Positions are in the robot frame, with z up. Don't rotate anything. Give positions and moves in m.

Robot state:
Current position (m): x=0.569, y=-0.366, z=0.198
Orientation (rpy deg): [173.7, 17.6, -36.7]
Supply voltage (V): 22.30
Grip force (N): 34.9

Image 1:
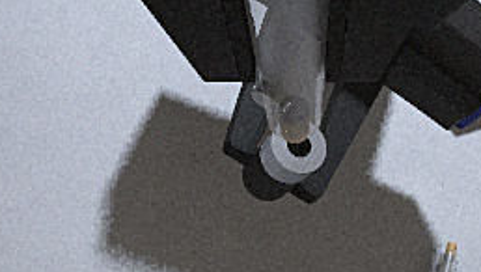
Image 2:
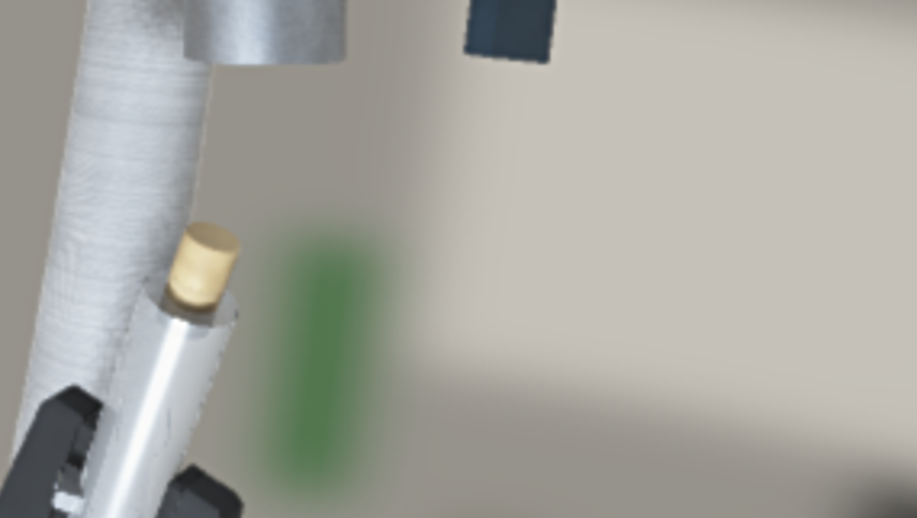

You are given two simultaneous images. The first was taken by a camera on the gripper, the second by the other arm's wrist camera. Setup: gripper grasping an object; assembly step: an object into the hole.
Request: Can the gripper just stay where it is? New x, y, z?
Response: x=0.569, y=-0.366, z=0.198
